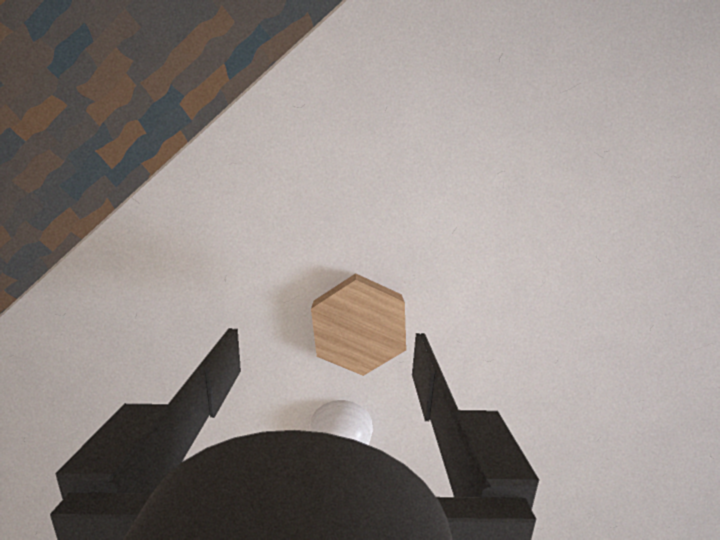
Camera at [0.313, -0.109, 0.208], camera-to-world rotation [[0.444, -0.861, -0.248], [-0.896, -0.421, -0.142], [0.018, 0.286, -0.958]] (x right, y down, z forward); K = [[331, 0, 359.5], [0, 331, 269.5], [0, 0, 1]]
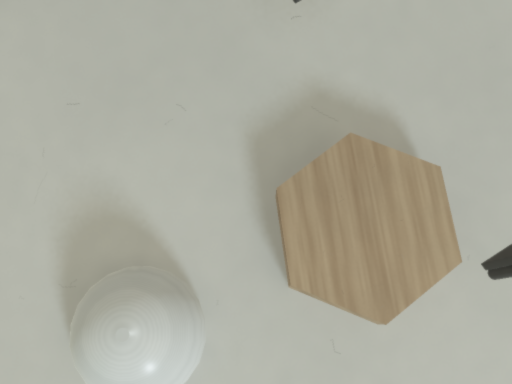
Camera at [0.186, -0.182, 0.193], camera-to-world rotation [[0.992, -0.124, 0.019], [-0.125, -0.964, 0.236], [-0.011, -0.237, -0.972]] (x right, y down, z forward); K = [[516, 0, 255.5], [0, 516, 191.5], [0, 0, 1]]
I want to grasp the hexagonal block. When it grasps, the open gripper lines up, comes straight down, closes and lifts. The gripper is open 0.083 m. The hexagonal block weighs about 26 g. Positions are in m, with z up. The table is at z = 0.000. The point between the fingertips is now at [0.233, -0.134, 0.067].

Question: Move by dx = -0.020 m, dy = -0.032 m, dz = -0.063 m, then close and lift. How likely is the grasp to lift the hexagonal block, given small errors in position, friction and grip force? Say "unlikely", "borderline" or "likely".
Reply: likely
